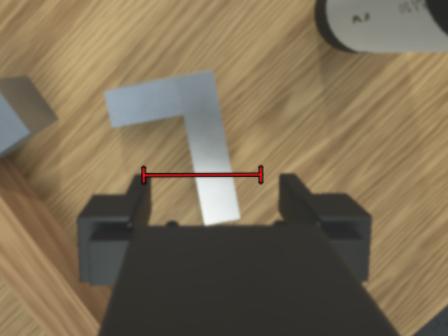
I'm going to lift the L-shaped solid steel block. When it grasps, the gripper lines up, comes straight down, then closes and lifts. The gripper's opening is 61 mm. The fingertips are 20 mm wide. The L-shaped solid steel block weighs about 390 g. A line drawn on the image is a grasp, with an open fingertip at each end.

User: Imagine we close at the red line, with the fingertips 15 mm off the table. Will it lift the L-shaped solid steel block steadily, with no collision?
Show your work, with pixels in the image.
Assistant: Open fingertips: (143, 175) and (260, 174)
Way in: clear.
The fingers overlap it by 12 mm from their tips.
Width at the pads: 18 mm
Once gripped, the pads press on it head-on.
Weight: about 390 g
Center of mass: (188, 128), 28 mm horizontally from the middle of where it's gripped
The pads can hold that.
Answer: Yes
